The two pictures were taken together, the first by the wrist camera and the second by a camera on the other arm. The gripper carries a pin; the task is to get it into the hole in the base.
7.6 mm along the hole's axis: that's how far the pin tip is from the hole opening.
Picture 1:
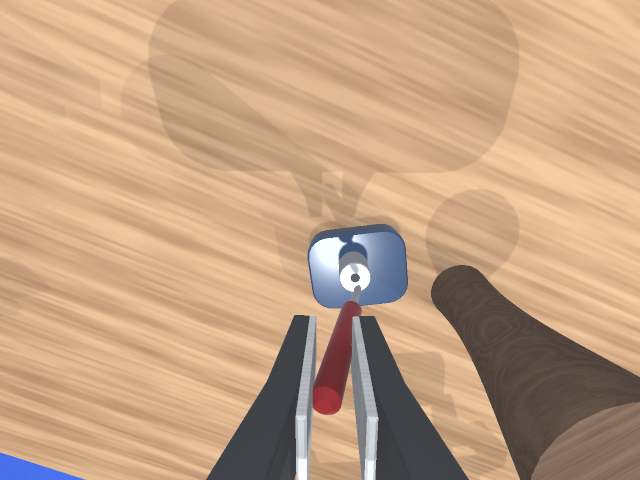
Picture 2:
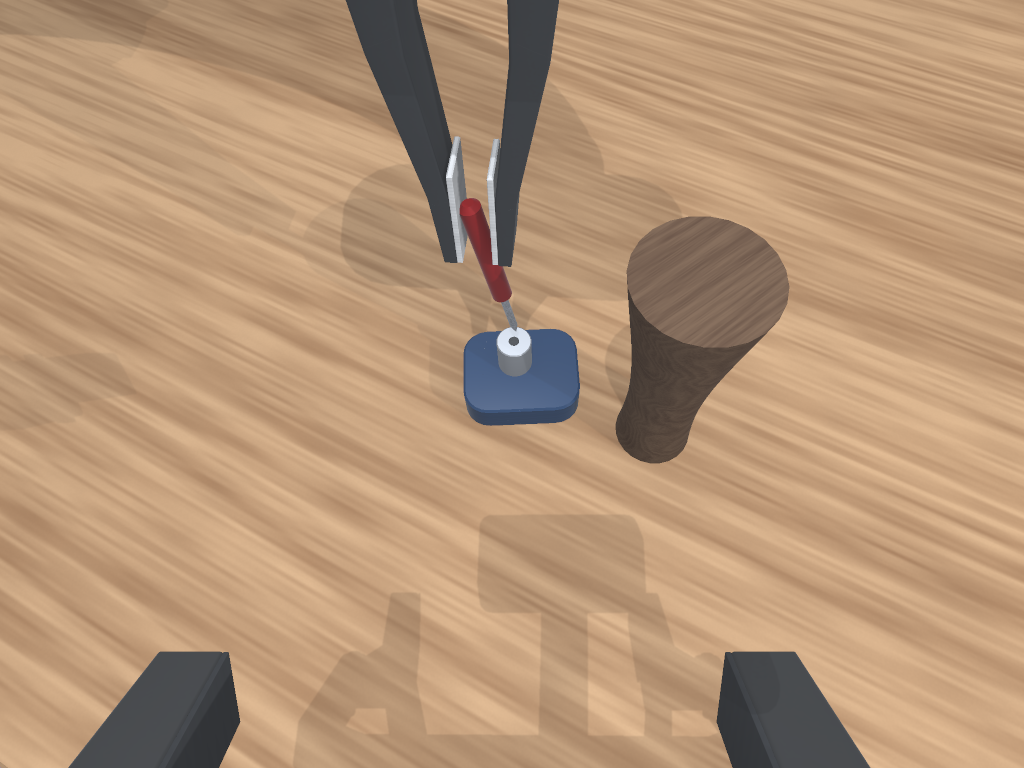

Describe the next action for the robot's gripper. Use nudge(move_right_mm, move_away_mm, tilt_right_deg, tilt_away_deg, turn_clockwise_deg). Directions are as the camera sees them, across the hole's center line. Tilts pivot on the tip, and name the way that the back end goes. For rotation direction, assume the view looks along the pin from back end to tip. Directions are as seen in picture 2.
nudge(-1.0, 0.2, 10, -3, 0)

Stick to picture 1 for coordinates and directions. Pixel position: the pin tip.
[358, 285]

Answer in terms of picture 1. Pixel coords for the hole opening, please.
[355, 277]

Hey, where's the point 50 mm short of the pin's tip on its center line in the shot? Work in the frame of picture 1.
[338, 355]

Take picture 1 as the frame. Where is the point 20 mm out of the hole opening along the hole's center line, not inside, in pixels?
[358, 298]

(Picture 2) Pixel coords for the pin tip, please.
[516, 331]

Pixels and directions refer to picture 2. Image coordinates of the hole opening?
[513, 341]

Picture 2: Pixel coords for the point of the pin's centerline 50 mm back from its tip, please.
[483, 244]

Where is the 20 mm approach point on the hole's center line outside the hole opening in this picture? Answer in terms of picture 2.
[512, 312]

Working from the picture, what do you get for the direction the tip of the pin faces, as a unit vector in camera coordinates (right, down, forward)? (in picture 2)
[0.21, 0.48, 0.85]

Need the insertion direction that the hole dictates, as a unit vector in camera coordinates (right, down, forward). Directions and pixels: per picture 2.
[0.03, 0.45, 0.89]

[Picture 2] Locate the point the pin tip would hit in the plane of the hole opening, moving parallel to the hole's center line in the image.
[516, 341]

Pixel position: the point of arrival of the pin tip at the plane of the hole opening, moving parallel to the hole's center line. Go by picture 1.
[357, 277]
